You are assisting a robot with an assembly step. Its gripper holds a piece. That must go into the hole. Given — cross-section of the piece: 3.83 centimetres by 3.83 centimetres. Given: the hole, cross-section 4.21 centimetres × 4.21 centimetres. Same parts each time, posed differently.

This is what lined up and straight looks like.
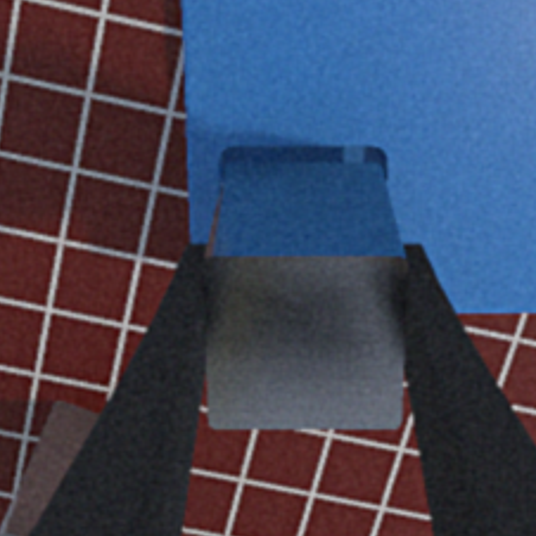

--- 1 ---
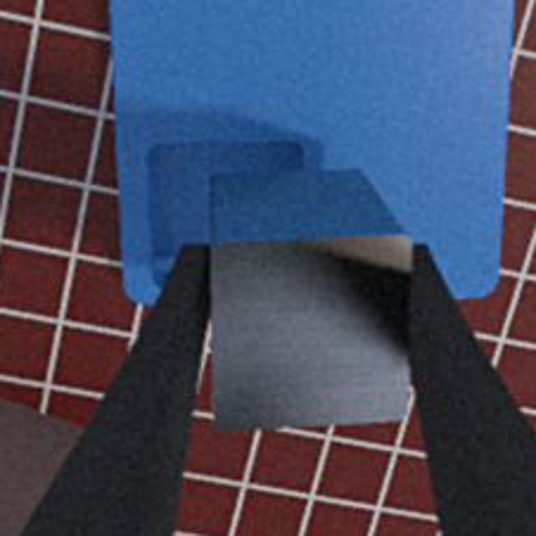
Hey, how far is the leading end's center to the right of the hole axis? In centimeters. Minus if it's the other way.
+1.57

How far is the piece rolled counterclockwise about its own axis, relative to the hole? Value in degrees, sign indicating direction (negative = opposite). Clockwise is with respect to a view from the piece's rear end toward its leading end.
-1

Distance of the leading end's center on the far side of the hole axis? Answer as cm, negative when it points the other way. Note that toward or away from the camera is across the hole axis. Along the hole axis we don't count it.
-0.08
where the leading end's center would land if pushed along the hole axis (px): (285, 214)
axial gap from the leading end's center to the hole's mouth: 1.91 cm

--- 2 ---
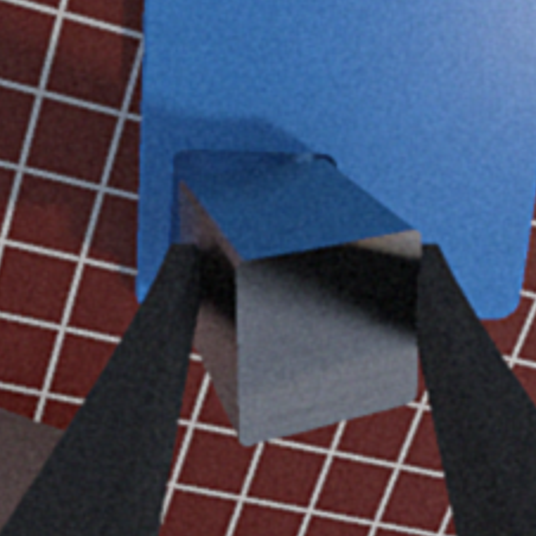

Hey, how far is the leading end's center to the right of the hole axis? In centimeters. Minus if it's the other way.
+0.12

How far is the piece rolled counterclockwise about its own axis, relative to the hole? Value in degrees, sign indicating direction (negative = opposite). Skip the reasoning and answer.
+4

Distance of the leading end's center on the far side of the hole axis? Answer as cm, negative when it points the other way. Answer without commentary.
-0.13
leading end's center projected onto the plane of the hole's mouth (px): (255, 222)
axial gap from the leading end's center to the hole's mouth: 1.08 cm

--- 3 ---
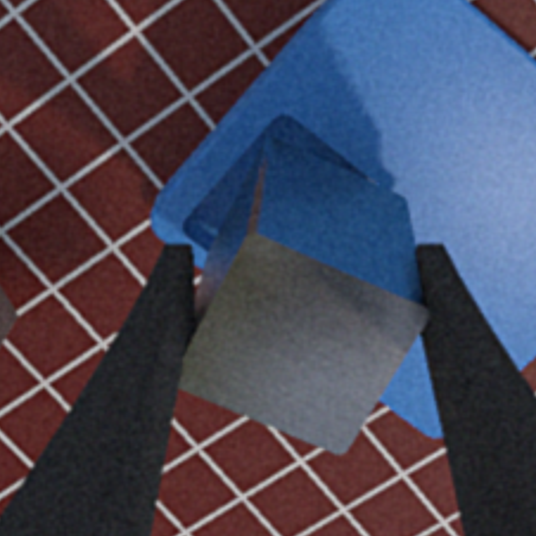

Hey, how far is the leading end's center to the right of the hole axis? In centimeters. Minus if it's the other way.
+0.31

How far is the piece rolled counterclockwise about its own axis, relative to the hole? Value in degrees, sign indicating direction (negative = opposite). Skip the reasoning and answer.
+15

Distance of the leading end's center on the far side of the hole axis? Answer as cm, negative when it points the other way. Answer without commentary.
+0.05
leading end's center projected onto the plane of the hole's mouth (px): (305, 221)
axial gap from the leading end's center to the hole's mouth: 0.49 cm

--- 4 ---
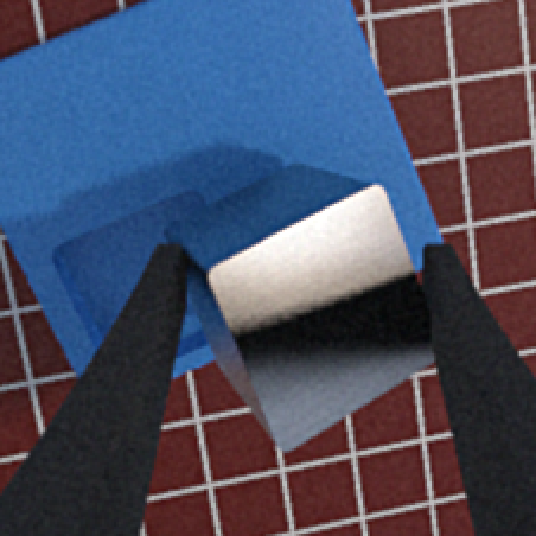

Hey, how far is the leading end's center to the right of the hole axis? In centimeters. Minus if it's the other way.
+2.70

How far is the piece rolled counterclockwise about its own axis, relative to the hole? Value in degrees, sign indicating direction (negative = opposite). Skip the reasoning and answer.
-2

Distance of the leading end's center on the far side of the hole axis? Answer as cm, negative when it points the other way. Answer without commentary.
-1.17
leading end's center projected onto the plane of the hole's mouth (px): (257, 239)
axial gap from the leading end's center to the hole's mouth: 1.54 cm

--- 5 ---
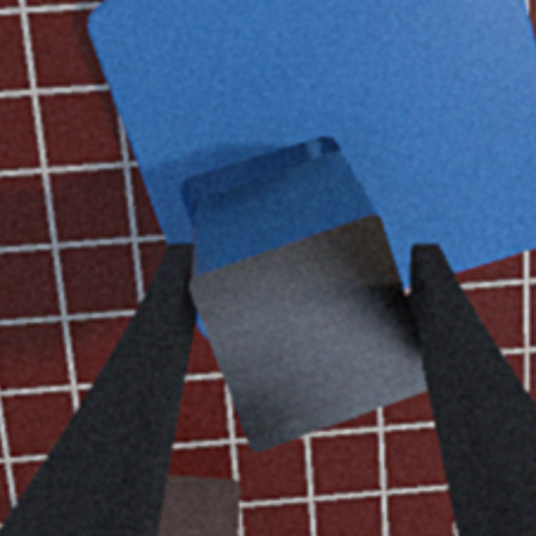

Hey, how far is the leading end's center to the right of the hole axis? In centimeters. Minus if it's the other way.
+0.29

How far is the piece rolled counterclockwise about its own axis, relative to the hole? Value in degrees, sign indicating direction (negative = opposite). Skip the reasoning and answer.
+1

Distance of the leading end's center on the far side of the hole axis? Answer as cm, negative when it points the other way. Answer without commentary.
+0.02
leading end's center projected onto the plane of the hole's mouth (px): (291, 230)
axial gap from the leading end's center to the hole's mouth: 0.85 cm

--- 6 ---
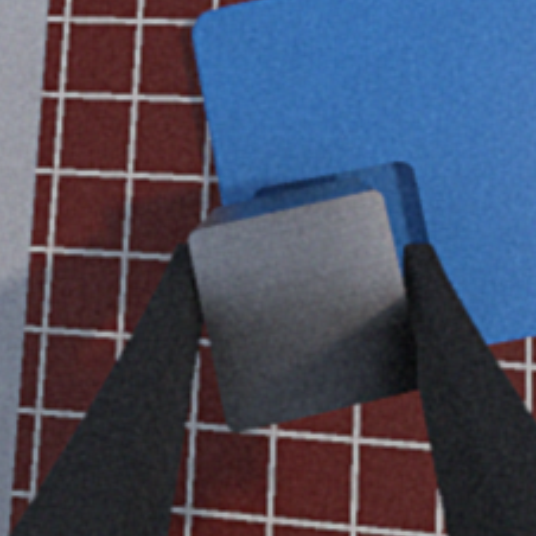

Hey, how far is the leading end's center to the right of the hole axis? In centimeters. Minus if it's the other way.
-1.09

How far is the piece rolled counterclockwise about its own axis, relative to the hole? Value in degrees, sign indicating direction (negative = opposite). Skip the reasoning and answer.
+1

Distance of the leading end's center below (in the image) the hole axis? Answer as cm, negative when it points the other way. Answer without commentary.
+0.23
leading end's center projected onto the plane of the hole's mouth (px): (303, 266)

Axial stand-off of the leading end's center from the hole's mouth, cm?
Can't tell exactly from nearly end-on: probably 0.00 to 0.70 cm. A side view would settle it.

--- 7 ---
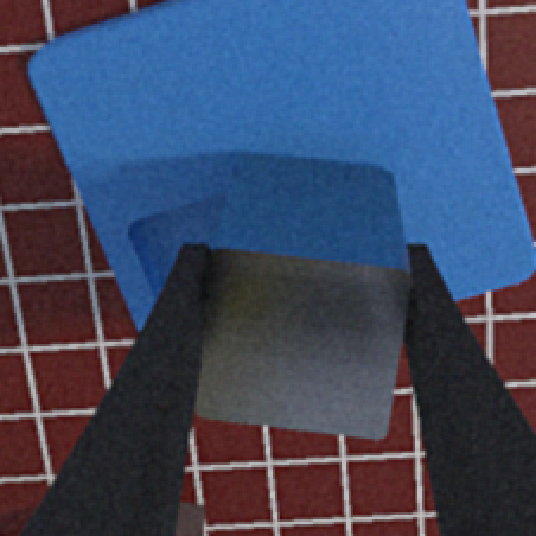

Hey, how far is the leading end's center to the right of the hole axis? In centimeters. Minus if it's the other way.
+1.86

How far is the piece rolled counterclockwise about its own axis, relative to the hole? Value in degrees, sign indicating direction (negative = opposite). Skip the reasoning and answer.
-24

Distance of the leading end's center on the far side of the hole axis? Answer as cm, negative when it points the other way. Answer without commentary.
-1.41
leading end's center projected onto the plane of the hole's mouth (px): (307, 227)
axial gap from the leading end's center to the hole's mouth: 0.29 cm
